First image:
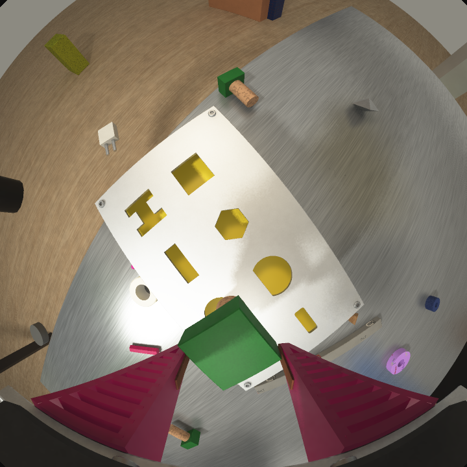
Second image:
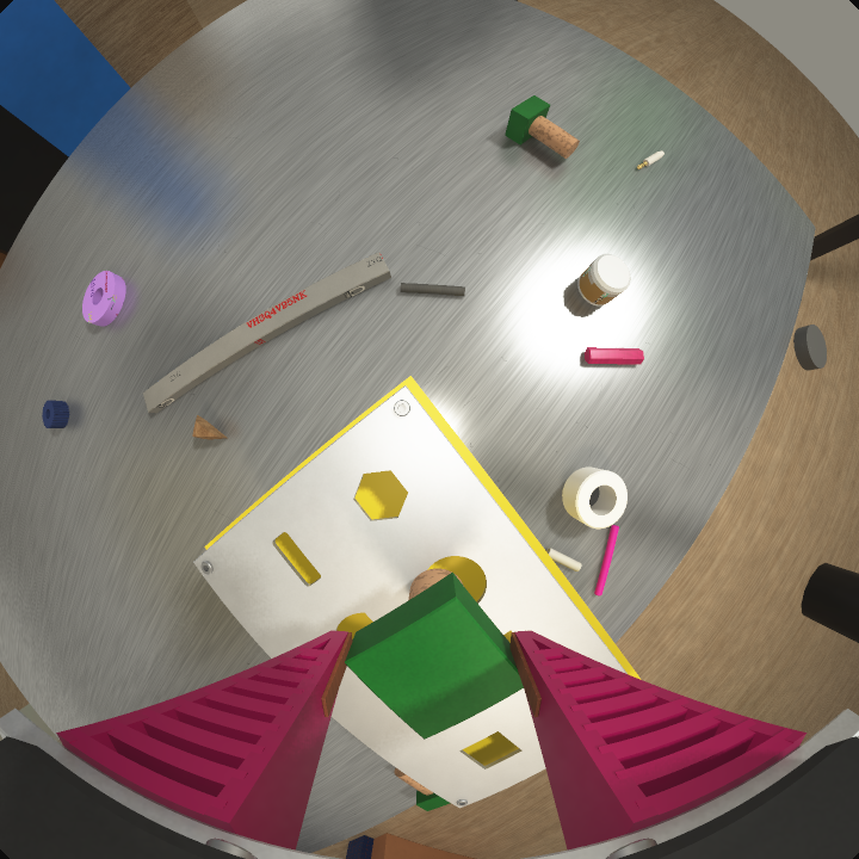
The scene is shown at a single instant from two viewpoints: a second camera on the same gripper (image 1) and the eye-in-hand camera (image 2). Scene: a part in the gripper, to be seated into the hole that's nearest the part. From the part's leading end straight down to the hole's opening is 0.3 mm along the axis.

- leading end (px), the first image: (231, 309)
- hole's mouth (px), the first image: (221, 313)
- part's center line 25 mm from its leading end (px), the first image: (231, 327)
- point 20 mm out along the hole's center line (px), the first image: (219, 327)
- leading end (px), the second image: (437, 593)
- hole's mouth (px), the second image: (454, 585)
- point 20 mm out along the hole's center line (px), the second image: (458, 611)
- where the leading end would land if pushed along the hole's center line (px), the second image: (437, 593)
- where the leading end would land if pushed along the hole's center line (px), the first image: (231, 309)
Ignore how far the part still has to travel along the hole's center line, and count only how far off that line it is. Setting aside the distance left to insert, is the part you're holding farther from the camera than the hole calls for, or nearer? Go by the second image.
Farther
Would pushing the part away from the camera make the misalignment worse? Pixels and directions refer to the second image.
Yes
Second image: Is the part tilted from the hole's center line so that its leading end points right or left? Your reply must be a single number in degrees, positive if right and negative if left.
0
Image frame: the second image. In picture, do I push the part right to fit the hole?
Yes
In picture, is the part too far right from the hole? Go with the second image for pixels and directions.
No
